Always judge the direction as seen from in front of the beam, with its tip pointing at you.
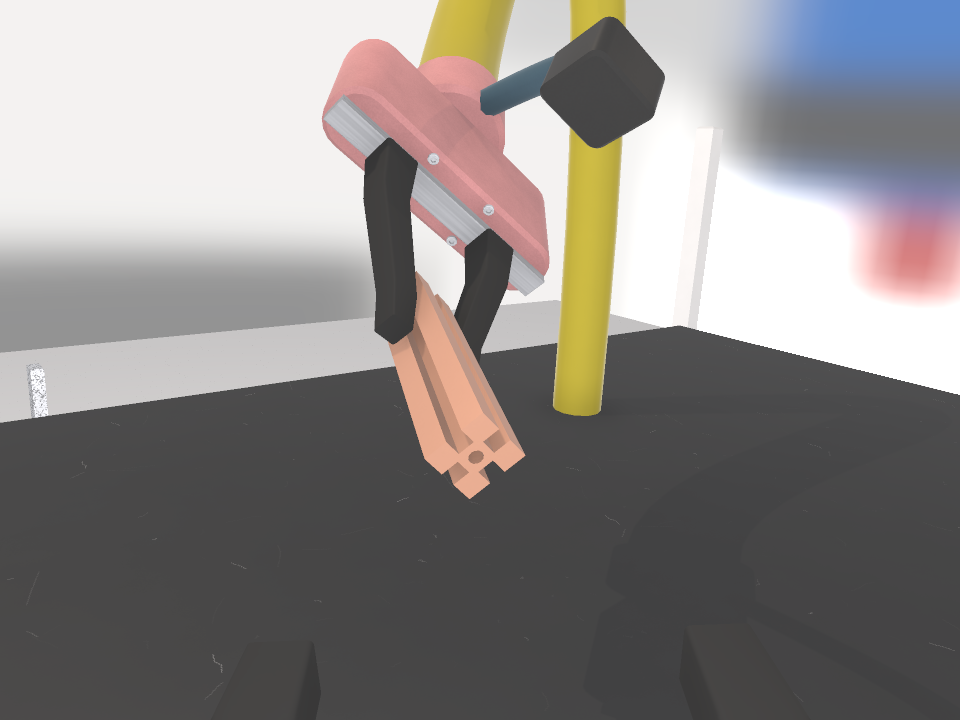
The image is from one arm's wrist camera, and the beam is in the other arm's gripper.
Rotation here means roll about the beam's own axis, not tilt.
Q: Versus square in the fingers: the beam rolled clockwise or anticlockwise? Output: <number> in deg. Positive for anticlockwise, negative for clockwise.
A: -8
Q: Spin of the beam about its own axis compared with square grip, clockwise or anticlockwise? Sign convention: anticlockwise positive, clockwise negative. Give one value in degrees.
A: -8
